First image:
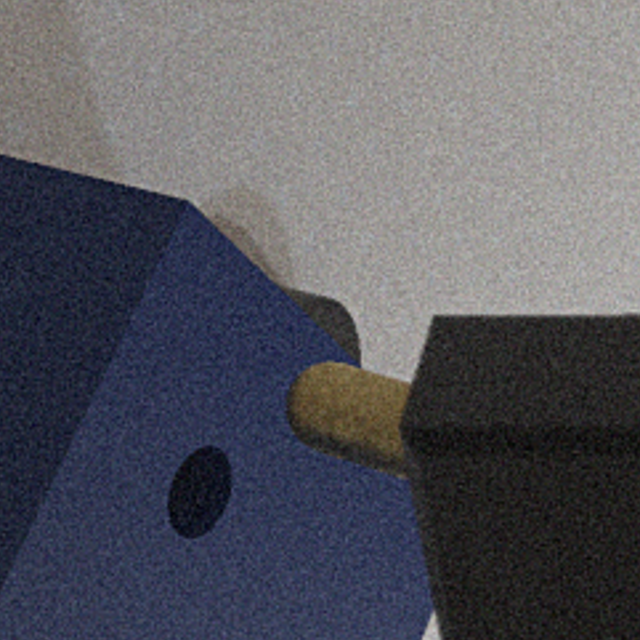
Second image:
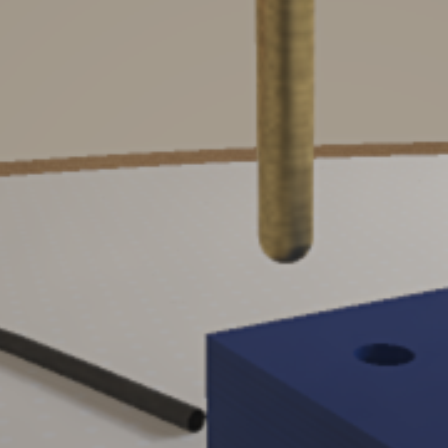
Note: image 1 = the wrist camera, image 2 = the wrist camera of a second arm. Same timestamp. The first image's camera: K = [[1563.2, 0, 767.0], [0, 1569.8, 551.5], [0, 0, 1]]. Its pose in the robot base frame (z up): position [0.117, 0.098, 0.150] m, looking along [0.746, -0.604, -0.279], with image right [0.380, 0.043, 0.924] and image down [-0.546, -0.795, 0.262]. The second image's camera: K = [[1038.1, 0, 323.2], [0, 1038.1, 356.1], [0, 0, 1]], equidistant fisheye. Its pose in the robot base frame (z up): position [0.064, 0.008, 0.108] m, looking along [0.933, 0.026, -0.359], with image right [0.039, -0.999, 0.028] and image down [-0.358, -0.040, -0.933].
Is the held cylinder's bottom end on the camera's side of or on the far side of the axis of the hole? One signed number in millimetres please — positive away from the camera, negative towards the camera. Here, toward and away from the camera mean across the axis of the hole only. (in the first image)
-10.8

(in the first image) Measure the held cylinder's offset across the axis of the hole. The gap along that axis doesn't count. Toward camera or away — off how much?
10.8 mm toward the camera.
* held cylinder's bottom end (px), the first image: [296, 397]
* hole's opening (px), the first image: [201, 492]
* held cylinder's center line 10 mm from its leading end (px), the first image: [384, 423]
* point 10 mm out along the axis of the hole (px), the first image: [282, 517]
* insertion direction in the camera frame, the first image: [-0.92, -0.26, 0.28]
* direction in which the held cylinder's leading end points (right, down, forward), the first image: [-0.90, -0.28, 0.33]
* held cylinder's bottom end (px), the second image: [286, 262]
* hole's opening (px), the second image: [384, 354]
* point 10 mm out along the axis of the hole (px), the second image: [387, 294]
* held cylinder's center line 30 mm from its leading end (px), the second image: [285, 68]
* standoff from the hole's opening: 14.8 mm
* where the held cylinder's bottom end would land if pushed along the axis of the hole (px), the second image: [284, 351]
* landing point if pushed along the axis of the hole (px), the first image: [167, 360]
